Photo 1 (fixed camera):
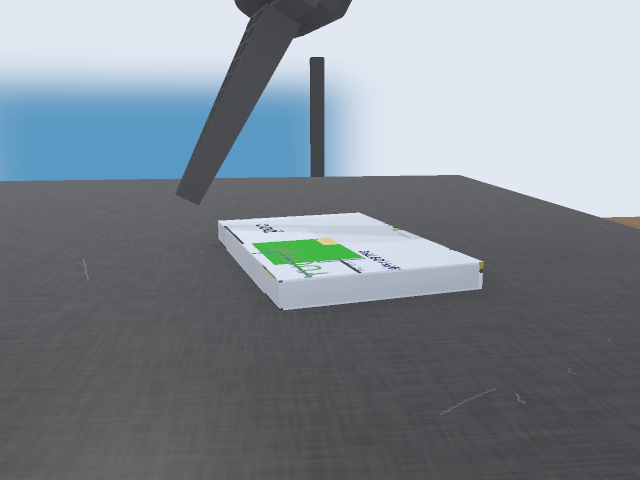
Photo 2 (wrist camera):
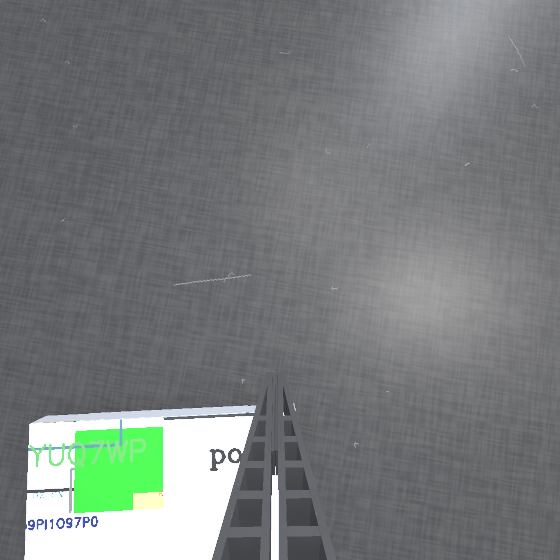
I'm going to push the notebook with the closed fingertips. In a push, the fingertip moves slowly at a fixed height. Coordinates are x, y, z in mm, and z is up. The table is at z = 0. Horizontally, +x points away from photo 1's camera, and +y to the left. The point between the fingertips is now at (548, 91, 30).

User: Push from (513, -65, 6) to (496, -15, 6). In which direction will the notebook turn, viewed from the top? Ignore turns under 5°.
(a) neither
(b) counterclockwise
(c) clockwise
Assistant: c
